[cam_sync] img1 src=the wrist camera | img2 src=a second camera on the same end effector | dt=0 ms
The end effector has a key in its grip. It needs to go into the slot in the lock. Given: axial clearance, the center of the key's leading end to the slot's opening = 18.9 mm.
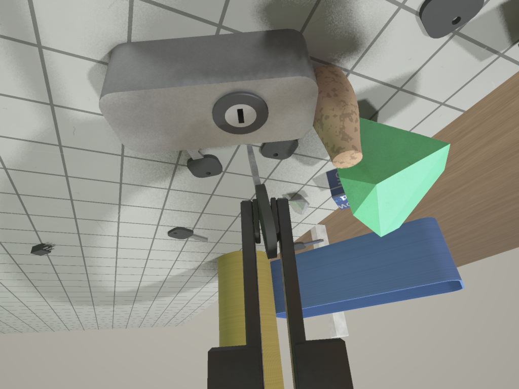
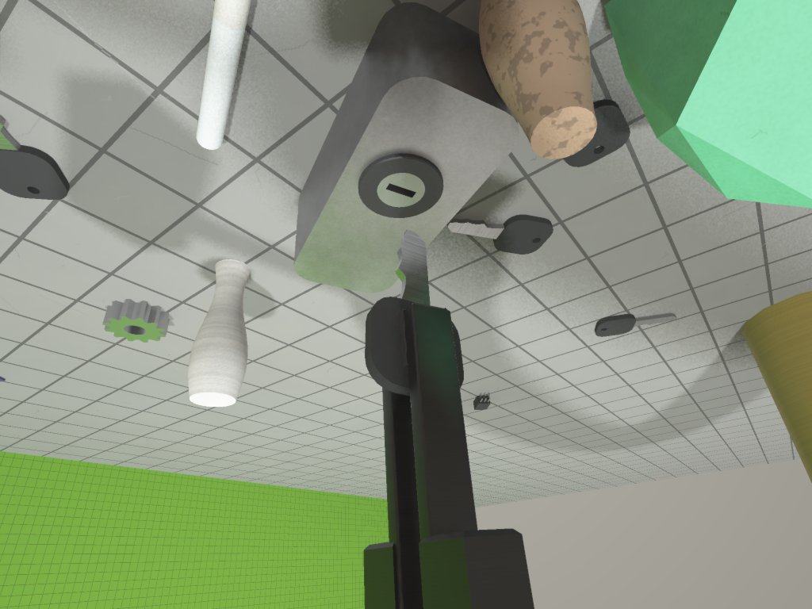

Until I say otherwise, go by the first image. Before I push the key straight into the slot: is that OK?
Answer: Not yet. Swing the key's rear end 5° left and 5° to the far side, pivoting on its tip. Shift the key 2.7 mm left. Then guide it straight in.
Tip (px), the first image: (249, 147)
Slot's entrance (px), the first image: (240, 116)
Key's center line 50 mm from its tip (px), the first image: (272, 249)
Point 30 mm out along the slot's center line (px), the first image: (244, 168)
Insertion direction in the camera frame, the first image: [-0.09, -0.86, 0.50]
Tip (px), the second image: (409, 233)
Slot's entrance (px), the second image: (401, 190)
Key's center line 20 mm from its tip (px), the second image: (412, 286)
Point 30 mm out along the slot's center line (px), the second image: (406, 269)
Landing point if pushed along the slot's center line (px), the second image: (405, 185)
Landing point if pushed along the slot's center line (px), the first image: (246, 115)

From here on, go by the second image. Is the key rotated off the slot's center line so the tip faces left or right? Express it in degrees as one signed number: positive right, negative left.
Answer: +1
